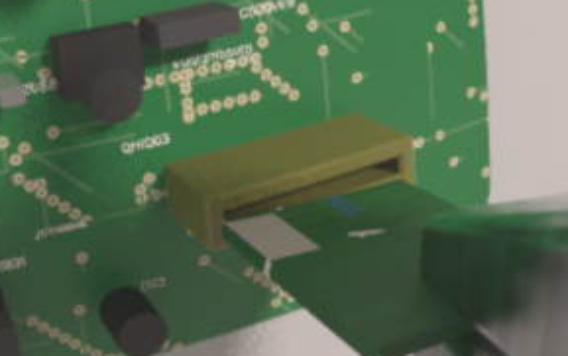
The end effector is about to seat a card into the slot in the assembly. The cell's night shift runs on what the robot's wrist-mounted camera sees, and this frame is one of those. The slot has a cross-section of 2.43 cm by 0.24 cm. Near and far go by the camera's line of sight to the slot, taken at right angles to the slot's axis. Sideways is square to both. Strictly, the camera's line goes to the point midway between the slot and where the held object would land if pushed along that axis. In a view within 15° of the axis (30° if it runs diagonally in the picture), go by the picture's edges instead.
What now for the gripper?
Twist the card 5° counterclockwise, as seen from its back end. Move the card 2 mm toward the top of the picture and 1 mm to the far side. Then slide it straight in.
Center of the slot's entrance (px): [318, 193]
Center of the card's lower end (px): [315, 207]
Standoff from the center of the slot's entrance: 3 mm
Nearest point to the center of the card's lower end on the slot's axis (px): [330, 201]
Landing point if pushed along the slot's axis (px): [303, 199]
